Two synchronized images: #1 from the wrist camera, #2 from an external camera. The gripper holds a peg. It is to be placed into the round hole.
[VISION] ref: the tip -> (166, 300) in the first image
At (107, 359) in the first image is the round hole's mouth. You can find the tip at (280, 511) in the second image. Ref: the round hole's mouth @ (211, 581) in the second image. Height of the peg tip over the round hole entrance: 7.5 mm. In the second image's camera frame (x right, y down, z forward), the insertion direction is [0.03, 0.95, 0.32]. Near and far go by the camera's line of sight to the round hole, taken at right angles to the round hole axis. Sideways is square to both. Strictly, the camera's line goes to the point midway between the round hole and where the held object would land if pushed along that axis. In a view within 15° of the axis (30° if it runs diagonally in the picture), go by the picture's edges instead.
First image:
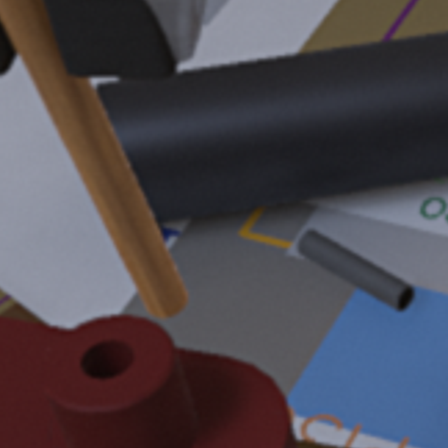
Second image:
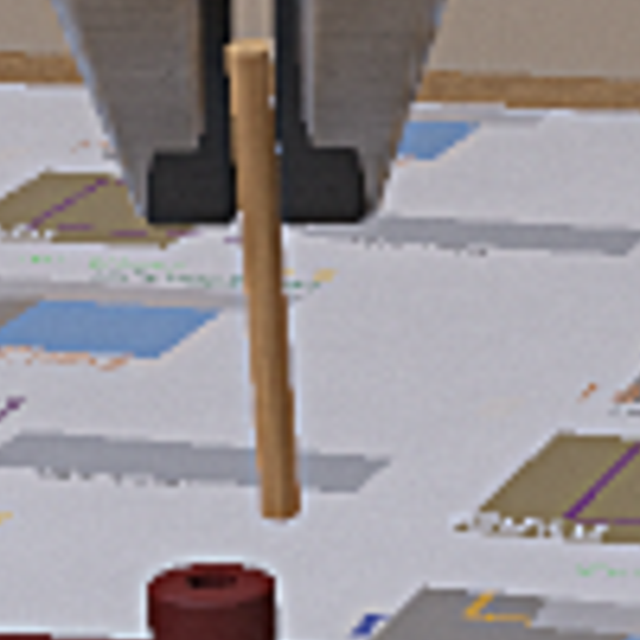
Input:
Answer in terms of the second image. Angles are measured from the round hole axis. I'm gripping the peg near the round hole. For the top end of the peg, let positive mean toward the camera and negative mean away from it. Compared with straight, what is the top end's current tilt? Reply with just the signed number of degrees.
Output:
9.8
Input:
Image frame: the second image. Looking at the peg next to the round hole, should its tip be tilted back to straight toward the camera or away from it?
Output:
Its tip should be tilted back toward the camera.
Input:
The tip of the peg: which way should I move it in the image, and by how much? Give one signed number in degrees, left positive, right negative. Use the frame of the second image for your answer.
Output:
2.1°
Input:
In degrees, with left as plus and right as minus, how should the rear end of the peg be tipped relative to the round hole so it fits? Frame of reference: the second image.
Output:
-2.1°
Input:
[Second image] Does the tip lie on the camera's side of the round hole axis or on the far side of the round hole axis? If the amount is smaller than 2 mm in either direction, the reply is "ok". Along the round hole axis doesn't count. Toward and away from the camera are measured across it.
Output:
ok
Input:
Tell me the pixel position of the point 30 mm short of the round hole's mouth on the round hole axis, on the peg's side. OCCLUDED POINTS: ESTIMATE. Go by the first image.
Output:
(24, 131)
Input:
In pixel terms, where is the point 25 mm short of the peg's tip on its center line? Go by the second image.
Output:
(266, 302)
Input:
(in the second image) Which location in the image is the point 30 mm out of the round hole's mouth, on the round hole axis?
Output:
(202, 315)
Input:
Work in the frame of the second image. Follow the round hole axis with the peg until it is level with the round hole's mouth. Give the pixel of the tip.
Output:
(282, 576)
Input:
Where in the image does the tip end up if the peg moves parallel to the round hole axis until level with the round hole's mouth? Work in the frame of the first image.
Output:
(182, 351)
